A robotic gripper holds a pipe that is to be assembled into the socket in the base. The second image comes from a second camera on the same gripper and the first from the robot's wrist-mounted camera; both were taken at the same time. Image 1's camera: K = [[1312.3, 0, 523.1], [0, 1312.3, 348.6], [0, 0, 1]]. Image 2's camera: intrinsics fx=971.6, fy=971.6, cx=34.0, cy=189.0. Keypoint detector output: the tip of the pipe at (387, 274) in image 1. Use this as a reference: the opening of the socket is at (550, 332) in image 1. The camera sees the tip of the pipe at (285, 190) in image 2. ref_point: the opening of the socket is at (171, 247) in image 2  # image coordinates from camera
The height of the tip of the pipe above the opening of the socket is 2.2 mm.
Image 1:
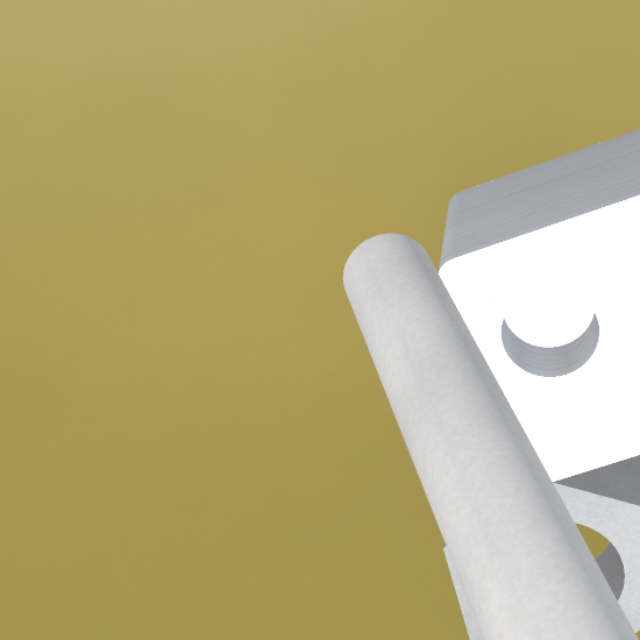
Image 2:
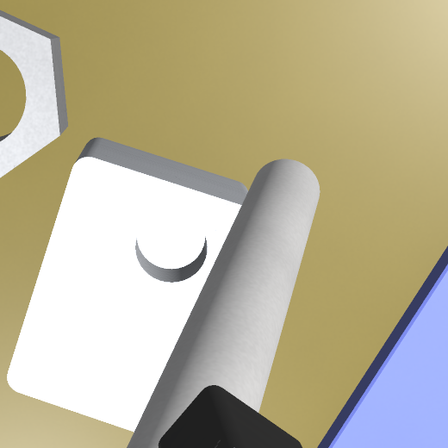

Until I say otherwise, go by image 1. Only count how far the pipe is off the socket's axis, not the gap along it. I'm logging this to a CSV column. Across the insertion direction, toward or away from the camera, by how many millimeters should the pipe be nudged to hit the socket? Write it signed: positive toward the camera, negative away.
-8.3
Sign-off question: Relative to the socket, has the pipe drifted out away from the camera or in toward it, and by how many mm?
In toward the camera, 8.3 mm
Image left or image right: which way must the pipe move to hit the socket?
Image right
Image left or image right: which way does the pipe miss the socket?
Image left
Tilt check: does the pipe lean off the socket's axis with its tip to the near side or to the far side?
Near side
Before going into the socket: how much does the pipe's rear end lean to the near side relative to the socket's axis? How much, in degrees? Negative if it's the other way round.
-3
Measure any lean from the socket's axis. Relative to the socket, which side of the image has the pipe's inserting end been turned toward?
Left
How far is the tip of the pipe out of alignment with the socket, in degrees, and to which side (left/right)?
17 degrees, left
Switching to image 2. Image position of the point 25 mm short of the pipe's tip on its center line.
(269, 235)
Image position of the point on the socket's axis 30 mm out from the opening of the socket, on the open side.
(172, 285)
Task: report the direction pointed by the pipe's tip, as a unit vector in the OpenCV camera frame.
[0.35, -0.34, 0.87]
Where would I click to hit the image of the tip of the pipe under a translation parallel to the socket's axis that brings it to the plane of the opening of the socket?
(284, 188)
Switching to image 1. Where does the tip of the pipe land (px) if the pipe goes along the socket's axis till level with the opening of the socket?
(388, 269)
